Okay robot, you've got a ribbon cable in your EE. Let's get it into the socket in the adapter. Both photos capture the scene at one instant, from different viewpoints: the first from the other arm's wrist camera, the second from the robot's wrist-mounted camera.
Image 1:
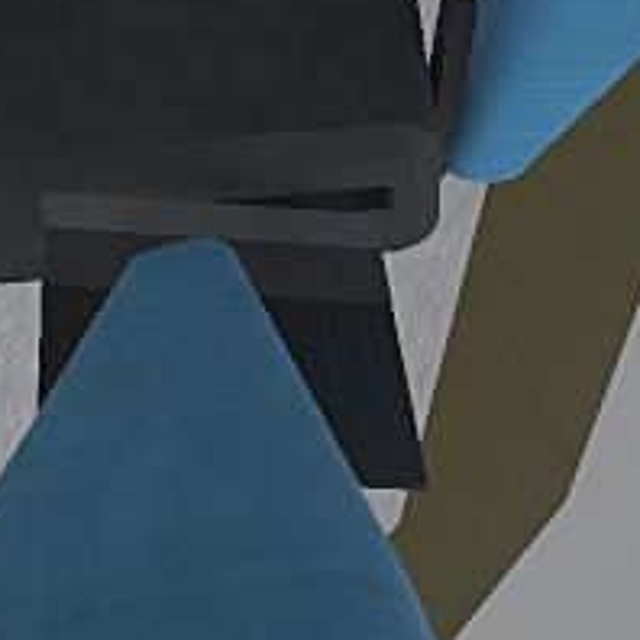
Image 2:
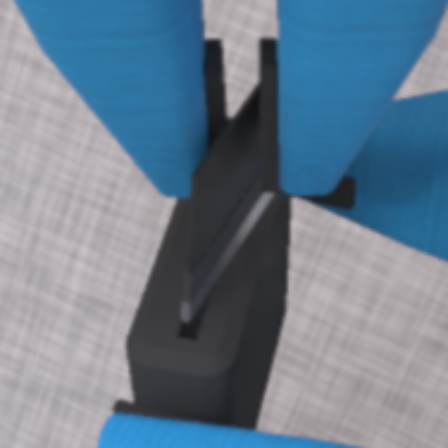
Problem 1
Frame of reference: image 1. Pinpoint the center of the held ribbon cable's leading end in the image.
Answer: (211, 208)

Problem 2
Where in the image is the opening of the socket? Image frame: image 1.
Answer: (218, 214)

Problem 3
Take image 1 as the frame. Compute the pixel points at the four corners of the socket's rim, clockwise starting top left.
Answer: (48, 218), (389, 188), (390, 210), (54, 239)

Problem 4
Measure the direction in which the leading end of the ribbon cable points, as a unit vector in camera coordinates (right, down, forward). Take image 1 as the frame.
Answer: [-0.04, -0.73, 0.68]

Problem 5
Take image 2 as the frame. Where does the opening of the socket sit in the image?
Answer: (212, 258)

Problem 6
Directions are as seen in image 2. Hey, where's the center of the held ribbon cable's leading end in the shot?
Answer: (231, 250)

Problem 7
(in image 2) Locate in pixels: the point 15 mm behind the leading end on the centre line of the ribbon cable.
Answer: (240, 172)

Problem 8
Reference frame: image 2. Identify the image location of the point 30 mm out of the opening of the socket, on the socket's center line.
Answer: (205, 72)

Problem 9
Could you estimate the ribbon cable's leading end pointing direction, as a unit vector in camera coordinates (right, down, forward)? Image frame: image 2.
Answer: [-0.10, 0.51, 0.85]

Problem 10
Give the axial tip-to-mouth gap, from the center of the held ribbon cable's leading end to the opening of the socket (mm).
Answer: 2

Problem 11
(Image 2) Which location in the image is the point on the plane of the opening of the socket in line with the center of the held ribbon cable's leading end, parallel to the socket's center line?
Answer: (231, 260)

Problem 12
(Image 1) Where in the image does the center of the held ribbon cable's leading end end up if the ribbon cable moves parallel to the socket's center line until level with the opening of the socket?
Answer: (210, 191)

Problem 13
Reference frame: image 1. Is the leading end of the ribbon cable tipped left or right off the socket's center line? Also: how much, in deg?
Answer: 3 deg left

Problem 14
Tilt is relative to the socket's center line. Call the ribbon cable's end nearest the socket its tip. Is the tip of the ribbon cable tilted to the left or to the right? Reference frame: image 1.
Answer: The tip is tilted to the left.

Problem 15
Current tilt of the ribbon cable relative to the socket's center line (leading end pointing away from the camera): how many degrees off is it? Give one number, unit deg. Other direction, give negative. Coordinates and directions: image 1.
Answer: 6

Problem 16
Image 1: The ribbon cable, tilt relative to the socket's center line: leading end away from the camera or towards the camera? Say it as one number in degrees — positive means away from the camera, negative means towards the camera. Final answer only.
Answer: 6

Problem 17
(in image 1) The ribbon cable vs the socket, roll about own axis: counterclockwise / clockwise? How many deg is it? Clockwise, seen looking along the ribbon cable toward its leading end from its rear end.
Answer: 14 deg clockwise

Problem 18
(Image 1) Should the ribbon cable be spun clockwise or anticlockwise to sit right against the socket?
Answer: anticlockwise

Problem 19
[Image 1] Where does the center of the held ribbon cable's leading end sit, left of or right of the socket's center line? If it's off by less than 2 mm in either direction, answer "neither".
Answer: neither

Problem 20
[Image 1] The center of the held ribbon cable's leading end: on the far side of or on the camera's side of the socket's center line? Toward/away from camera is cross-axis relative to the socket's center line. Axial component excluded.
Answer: camera's side

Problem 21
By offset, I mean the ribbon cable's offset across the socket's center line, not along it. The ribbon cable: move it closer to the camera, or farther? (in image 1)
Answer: Farther

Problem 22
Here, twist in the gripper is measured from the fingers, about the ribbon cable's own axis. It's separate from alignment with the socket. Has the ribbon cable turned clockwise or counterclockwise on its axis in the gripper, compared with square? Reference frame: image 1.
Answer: clockwise

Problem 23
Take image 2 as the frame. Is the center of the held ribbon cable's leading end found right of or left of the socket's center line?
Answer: right

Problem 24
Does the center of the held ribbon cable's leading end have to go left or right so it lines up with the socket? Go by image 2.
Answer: left
